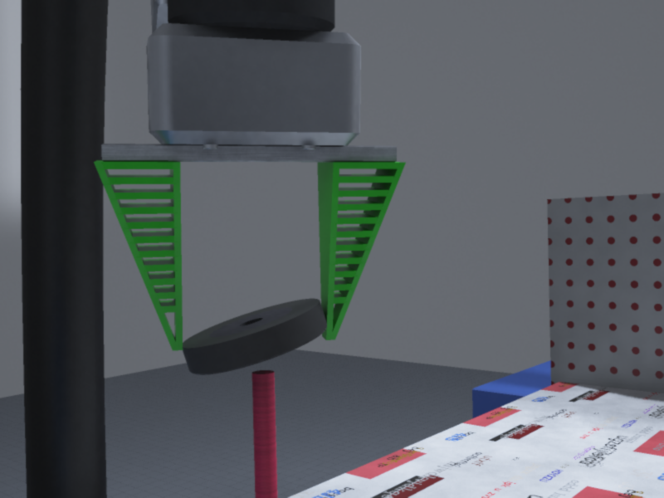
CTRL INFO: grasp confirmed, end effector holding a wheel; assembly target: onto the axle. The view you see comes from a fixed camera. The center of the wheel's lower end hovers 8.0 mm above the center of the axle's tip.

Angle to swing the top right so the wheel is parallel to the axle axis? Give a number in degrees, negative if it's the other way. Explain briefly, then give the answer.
Leading end at (259, 348)
10 mm back along its center line: (251, 322)
If it were straight, that would be at (258, 321)
The difference has a component of 7.3 px left
At about 2.69 px/mm, that's 7.3 / 2.69 = 2.7 mm
Its top leans asin(2.7 / 10) = 16° that way, so its leading end points right
So: 16

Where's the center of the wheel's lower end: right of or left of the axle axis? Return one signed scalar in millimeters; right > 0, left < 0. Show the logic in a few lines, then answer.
Leading end at (259, 348), axle at (263, 372)
Gap along the axis ≈ 8.0 mm
Pushed straight on, it lands at (260, 369)
Its miss has a component of 3.0 px left
Scale that way ≈ 2.71 px/mm
Offset = 3.0 / 2.71 = 1.1 mm
So: -1.1

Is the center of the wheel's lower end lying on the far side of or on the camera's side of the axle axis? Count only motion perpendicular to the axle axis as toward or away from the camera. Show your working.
Leading end at (259, 348), axle at (263, 372)
Gap along the axis ≈ 8.0 mm
Pushed straight on, it lands at (260, 369)
Its miss has a component of 2.8 px away from the camera
Scale that way ≈ 0.49 px/mm
Offset = 2.8 / 0.49 = 5.7 mm
So: far side

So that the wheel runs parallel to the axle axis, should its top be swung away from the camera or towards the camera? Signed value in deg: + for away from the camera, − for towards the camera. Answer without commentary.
2

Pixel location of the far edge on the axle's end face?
(263, 370)

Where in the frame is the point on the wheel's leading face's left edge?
(190, 370)

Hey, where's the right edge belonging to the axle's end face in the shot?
(274, 371)

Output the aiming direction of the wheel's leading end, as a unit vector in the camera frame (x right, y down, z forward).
[0.29, 0.95, 0.08]

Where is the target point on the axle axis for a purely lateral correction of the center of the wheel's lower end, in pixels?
(262, 350)
